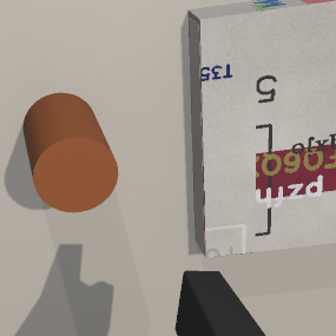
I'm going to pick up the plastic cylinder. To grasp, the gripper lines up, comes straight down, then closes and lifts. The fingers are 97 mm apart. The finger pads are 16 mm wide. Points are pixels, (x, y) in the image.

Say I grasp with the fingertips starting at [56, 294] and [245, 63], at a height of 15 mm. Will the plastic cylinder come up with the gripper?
No
